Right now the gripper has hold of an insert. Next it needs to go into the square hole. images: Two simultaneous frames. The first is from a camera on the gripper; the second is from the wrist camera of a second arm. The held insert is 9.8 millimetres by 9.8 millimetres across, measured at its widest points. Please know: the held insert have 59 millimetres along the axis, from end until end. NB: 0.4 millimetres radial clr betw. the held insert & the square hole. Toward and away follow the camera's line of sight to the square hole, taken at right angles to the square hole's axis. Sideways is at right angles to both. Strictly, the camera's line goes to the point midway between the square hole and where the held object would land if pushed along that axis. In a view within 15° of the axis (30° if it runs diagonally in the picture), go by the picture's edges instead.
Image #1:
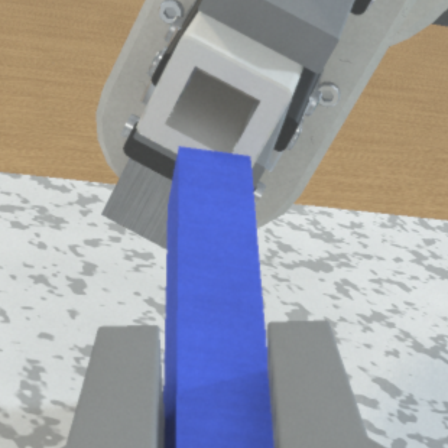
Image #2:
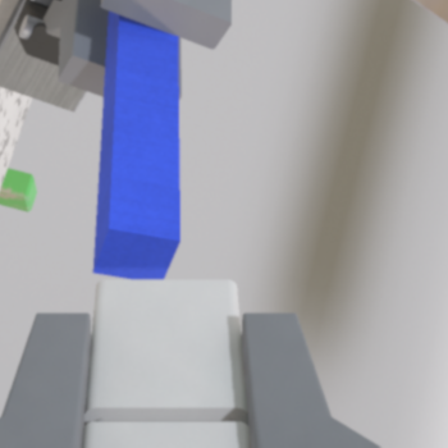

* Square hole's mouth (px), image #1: (212, 112)
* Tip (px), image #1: (208, 181)
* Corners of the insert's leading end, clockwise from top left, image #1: (178, 146), (250, 156), (237, 215), (167, 205)
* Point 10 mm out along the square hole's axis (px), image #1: (196, 142)
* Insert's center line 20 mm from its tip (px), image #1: (211, 271)
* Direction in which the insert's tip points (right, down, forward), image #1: [0.00, -0.49, 0.87]
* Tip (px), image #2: (136, 257)
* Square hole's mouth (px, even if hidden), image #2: (166, 332)
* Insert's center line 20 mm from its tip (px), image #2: (138, 151)
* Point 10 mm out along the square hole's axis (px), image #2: (166, 283)
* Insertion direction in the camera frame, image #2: [0.00, 0.49, -0.87]
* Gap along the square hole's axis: 11 mm
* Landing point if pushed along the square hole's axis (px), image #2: (134, 308)
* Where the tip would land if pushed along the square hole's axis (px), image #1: (224, 148)

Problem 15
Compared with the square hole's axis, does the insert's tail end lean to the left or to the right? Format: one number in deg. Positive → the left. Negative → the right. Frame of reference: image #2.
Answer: 0

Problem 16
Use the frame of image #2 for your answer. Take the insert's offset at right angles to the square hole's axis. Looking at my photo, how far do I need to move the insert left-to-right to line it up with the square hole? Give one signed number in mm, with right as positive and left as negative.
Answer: +4 mm

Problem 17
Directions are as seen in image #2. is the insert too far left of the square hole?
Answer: yes

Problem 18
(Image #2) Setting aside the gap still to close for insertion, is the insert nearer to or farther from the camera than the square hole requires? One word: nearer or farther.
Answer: nearer

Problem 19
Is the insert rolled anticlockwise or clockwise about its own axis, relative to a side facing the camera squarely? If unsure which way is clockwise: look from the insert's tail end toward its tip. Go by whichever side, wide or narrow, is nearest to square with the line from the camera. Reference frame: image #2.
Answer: Anticlockwise

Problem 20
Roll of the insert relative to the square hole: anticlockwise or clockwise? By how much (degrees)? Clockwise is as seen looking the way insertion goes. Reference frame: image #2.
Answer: 15° anticlockwise

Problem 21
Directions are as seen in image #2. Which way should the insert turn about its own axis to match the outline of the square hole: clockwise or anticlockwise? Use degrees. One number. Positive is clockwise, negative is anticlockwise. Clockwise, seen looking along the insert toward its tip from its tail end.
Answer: 15

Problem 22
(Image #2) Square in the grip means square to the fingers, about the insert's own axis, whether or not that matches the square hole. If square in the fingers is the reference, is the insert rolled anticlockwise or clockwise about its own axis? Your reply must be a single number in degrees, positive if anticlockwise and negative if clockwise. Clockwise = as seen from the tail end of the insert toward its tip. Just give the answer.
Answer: -11

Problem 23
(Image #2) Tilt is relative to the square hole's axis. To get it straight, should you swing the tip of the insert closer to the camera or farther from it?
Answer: closer

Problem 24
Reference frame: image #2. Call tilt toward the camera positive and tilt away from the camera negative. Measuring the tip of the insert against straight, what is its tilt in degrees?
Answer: -14°
